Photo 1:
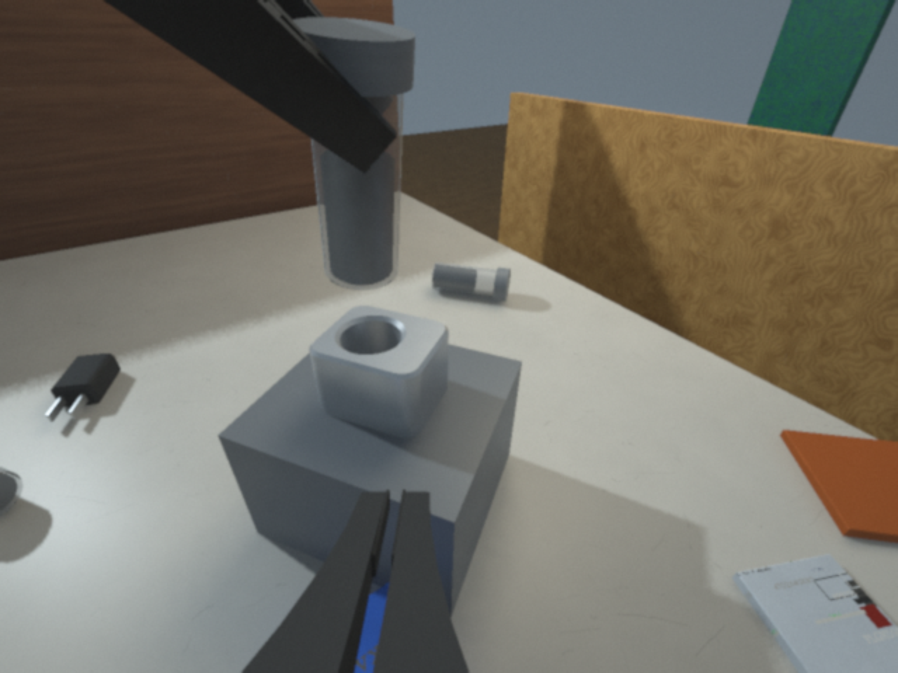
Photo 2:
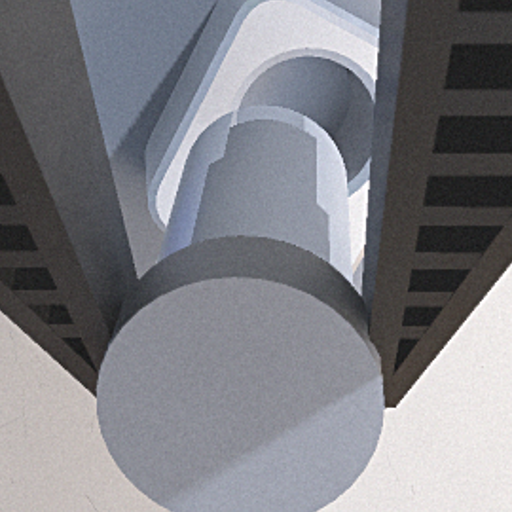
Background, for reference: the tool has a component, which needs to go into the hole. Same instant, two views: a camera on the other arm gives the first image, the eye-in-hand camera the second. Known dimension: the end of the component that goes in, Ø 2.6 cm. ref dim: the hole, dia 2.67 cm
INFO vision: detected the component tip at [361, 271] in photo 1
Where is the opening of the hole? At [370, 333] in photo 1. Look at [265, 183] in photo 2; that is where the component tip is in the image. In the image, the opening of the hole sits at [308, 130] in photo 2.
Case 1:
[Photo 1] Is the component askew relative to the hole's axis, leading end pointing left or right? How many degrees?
left, 3 degrees
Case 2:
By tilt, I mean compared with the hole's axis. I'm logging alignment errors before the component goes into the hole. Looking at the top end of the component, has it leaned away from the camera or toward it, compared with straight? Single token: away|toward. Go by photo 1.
toward
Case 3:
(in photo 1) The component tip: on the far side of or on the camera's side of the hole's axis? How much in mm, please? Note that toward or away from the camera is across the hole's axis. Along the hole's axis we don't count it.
camera's side, 12 mm
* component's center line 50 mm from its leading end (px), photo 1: [356, 123]
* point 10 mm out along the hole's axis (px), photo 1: [368, 313]
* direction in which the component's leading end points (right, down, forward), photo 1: [-0.10, 0.74, 0.67]
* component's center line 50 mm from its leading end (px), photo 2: [250, 319]
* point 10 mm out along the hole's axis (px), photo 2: [315, 143]
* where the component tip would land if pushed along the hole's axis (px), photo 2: [245, 133]
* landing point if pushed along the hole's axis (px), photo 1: [370, 349]
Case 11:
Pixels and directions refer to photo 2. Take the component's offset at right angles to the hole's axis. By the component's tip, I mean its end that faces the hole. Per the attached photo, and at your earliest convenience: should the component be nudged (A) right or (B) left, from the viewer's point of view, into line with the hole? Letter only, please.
A
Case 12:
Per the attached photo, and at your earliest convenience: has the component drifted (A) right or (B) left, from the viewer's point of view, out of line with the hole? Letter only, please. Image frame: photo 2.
B
